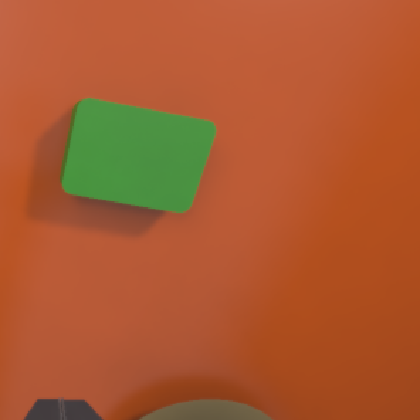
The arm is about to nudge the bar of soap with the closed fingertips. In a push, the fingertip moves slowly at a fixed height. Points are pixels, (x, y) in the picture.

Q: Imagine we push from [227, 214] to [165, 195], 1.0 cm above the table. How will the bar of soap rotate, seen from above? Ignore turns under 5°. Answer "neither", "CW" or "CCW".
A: CW
